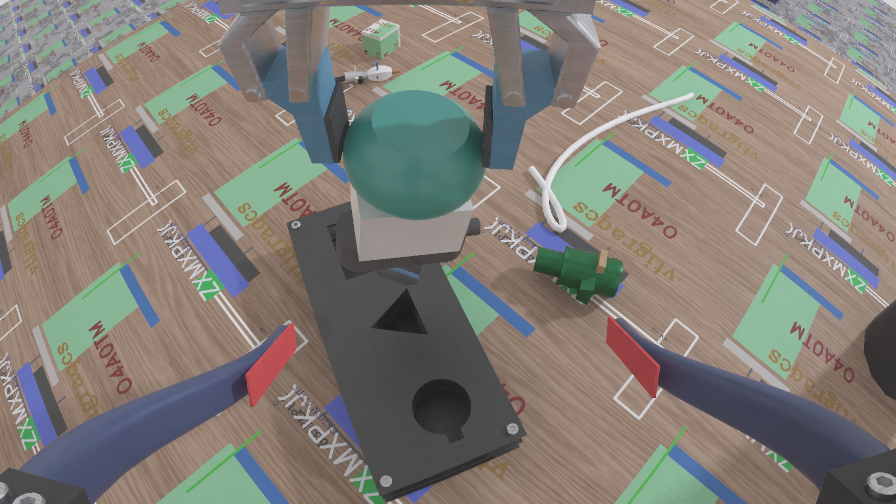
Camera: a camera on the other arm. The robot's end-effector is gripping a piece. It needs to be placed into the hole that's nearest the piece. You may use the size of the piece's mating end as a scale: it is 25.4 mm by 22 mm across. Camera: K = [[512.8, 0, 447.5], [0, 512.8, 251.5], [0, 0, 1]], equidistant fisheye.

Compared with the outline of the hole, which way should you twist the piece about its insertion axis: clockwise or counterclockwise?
Twist it counterclockwise.
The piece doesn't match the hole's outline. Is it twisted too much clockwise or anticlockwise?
clockwise
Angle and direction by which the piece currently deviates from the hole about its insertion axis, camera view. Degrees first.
11° clockwise
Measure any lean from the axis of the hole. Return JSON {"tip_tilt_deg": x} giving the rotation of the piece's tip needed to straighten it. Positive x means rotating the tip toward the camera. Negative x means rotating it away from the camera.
{"tip_tilt_deg": 5}
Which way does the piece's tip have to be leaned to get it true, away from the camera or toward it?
Toward
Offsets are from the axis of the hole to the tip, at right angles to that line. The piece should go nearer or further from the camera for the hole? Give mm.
Nearer, 8.5 mm.
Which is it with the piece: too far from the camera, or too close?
Too far from the camera, 8.5 mm.
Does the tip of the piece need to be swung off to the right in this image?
Yes.
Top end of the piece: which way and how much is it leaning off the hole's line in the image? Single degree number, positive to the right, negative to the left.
8°
